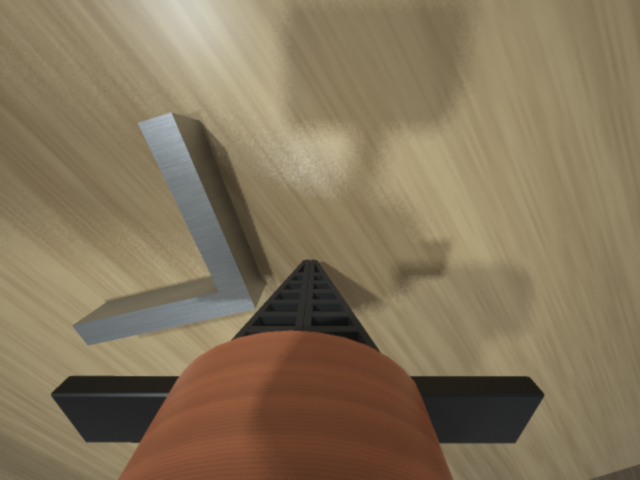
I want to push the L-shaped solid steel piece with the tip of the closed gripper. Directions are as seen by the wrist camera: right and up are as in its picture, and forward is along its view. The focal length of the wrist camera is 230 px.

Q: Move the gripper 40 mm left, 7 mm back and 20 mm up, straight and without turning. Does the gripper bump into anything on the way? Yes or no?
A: Yes

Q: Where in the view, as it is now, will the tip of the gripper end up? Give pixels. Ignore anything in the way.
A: (243, 237)

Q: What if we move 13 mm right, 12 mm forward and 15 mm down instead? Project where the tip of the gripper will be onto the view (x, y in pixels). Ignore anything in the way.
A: (330, 287)

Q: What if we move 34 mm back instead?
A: (307, 276)
